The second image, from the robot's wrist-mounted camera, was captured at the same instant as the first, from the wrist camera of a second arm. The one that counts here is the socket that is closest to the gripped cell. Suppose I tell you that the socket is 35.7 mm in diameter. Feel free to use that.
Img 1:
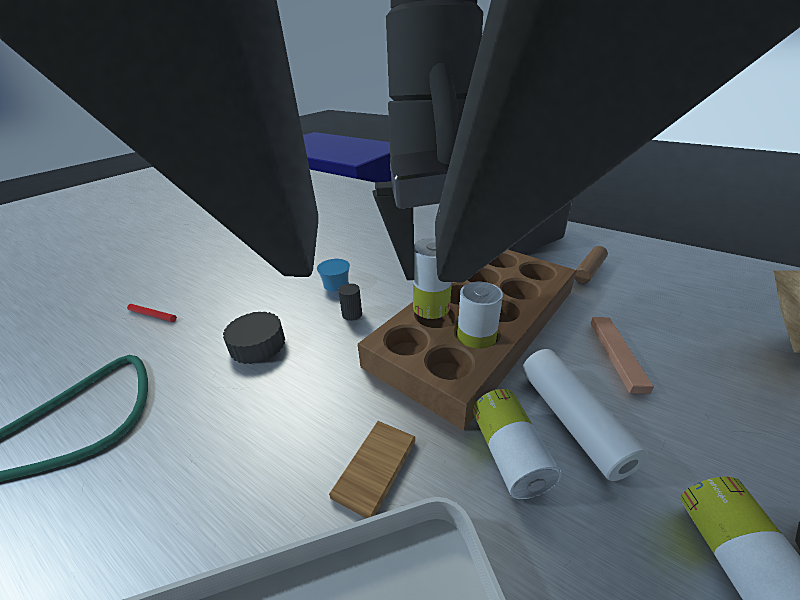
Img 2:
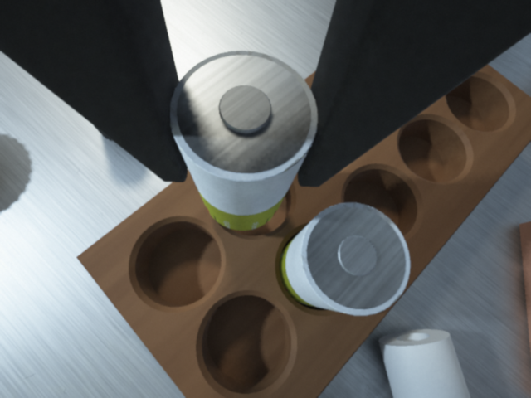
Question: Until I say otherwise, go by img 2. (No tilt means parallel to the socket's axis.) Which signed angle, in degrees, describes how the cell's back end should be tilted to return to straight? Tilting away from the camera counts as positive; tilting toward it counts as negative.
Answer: +2°

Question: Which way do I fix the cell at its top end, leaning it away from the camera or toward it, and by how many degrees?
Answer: Away from the camera, 2°

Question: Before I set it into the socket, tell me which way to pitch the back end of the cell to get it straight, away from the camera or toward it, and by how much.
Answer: Away from the camera by 2°

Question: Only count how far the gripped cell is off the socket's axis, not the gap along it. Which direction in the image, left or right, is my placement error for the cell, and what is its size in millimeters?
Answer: Left, 5 mm

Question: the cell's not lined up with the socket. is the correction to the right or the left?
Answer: to the right

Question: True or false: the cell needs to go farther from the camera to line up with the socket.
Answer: True

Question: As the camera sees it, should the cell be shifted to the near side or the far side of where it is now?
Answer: the far side
